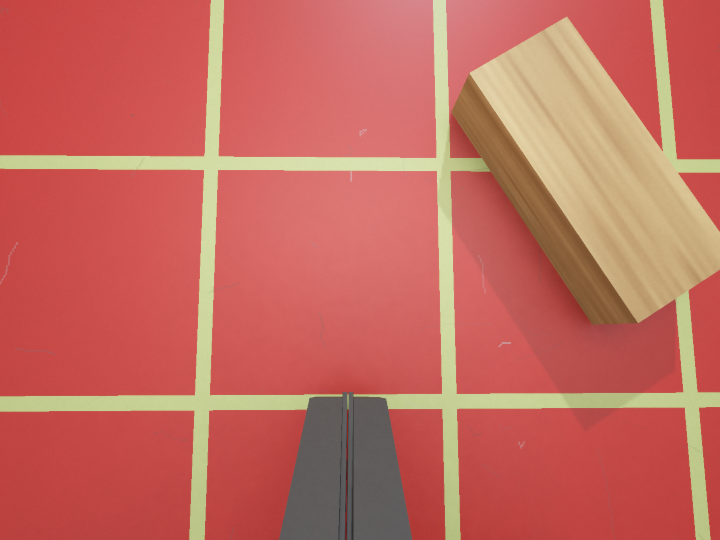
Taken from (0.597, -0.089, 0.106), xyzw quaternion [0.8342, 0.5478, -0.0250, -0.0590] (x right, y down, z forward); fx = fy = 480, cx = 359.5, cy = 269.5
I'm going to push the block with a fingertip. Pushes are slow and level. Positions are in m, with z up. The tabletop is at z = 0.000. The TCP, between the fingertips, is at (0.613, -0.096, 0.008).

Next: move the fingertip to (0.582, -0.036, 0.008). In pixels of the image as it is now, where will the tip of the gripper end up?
(549, 164)

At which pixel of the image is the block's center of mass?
(580, 177)

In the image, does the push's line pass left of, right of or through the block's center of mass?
Left of it

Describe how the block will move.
It slides, and turns clockwise by about 25° (seen from above).
